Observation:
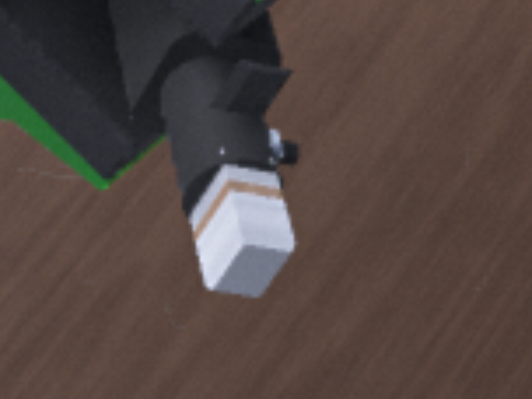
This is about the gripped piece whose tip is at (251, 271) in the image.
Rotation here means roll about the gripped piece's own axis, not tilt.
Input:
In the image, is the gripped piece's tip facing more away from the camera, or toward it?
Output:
toward
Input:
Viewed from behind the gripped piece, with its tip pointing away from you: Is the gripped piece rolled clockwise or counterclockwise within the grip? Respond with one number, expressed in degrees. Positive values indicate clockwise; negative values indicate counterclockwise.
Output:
3
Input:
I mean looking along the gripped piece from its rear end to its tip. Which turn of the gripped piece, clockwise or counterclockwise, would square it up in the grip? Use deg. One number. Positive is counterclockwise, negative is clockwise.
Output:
3
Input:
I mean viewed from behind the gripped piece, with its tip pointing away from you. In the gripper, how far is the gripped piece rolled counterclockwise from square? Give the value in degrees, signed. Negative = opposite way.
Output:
-3
